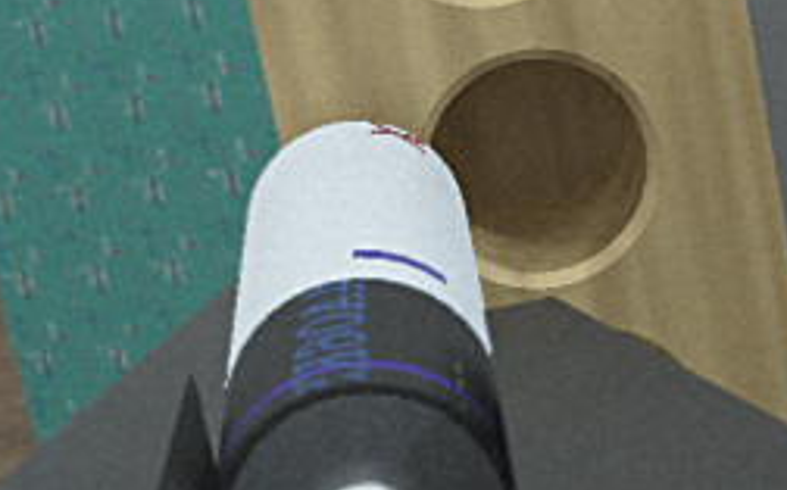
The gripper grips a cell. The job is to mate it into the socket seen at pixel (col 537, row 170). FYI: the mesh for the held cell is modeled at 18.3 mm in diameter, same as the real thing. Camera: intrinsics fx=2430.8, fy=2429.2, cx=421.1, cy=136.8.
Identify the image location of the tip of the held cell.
(357, 226)
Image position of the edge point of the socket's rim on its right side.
(647, 150)
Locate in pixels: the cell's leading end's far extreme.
(376, 327)
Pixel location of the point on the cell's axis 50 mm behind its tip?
(364, 438)
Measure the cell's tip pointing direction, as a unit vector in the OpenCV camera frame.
[-0.04, -0.24, 0.97]
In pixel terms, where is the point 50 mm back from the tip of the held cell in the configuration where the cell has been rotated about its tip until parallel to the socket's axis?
(364, 438)
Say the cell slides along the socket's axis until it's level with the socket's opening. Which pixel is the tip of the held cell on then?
(356, 216)
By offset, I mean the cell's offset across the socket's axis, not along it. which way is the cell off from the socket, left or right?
left
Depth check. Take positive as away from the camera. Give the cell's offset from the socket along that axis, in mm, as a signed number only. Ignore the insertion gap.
+1.3
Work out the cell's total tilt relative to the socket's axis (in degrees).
0 degrees
